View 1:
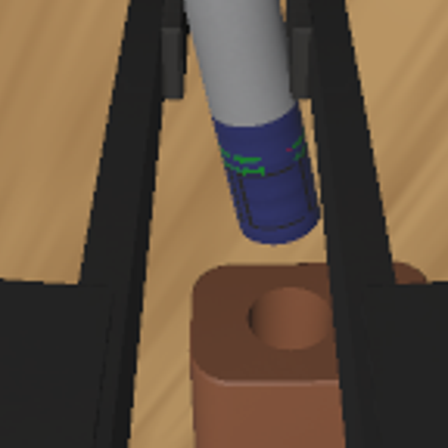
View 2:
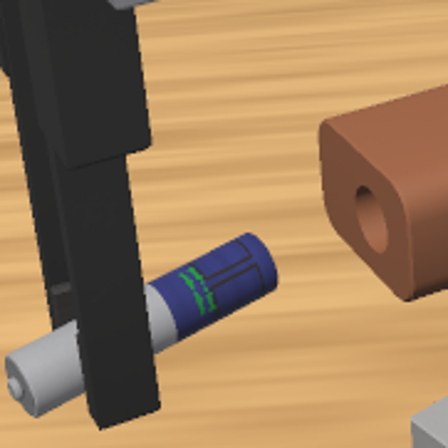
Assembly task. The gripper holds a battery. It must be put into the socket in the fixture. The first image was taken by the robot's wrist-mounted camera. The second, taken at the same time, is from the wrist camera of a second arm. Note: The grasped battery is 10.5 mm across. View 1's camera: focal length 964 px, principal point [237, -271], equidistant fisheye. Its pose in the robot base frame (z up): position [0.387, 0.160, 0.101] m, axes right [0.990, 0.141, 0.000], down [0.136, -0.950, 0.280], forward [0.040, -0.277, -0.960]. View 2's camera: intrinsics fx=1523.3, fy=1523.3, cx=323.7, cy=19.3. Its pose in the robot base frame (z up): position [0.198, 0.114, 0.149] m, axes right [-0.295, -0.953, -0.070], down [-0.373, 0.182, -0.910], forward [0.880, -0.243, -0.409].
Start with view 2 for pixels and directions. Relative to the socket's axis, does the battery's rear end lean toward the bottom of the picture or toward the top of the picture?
Down

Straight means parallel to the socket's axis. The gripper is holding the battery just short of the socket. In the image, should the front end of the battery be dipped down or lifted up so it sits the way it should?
down

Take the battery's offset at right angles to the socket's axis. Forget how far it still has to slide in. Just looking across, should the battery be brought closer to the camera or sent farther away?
farther away

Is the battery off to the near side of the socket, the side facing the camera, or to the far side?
near

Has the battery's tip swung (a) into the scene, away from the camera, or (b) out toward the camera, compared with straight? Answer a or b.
a

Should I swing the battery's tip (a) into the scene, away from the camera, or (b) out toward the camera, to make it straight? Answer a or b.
b
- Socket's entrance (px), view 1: [290, 318]
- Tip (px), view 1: [280, 219]
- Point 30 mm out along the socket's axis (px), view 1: [298, 170]
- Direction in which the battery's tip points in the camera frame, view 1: [0.18, 0.96, 0.21]
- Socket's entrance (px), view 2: [371, 219]
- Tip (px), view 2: [261, 261]
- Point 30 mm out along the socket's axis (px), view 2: [206, 271]
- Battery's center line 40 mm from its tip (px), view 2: [43, 375]
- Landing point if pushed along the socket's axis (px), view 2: [376, 224]
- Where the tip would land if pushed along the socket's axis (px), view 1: [276, 318]
